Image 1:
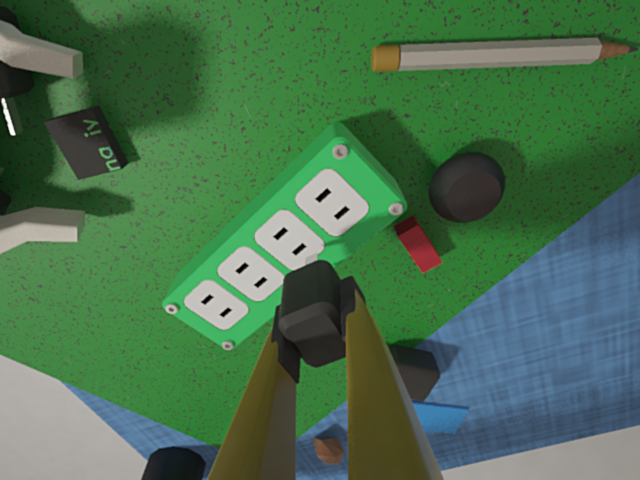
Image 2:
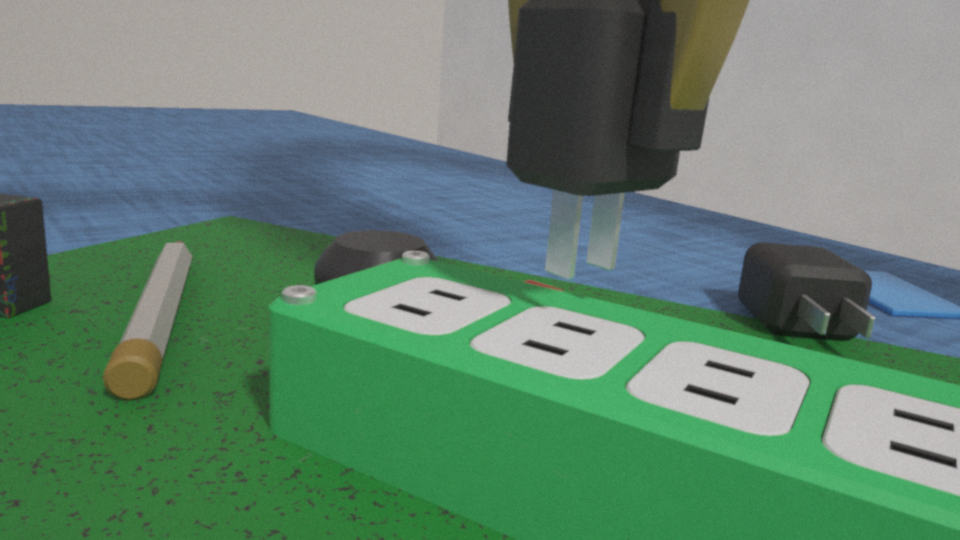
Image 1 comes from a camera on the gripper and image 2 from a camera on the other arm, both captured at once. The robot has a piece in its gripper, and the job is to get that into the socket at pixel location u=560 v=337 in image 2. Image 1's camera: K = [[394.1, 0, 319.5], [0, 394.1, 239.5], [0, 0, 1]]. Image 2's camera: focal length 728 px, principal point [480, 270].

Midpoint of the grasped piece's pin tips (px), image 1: [317, 265]
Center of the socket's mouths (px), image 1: [290, 241]
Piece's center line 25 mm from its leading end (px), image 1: [318, 297]
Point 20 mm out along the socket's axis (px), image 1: [287, 264]
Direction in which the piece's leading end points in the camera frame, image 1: [-0.02, -0.51, 0.86]
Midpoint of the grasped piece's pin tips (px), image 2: [580, 271]
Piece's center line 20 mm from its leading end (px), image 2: [591, 172]
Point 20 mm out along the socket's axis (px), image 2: [572, 231]
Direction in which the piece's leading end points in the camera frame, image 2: [-0.07, 0.96, 0.28]
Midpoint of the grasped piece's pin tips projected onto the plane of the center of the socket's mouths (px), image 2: [575, 311]
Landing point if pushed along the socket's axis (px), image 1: [317, 255]

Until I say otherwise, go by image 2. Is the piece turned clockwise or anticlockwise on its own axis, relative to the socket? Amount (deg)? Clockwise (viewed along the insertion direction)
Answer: 17 degrees clockwise

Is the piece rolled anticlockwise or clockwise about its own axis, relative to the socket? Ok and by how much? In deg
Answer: 17 degrees clockwise

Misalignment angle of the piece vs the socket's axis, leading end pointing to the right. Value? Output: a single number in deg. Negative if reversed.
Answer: 0

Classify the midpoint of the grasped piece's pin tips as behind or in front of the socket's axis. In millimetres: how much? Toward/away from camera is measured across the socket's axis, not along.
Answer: 16.0 mm behind

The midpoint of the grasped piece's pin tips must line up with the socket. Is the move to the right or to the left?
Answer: Left
